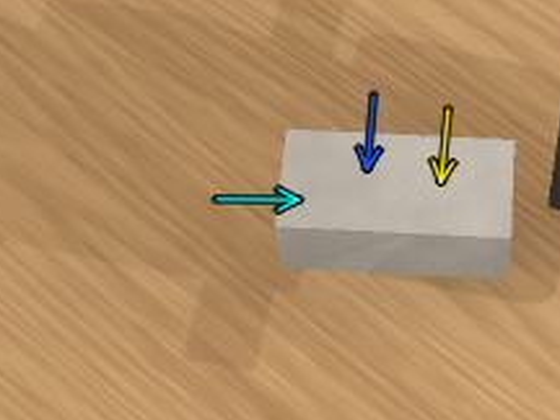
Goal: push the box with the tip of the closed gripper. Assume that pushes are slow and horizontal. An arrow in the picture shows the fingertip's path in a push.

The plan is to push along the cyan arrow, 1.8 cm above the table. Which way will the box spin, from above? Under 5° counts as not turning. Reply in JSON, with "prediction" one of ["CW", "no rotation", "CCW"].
{"prediction": "no rotation"}
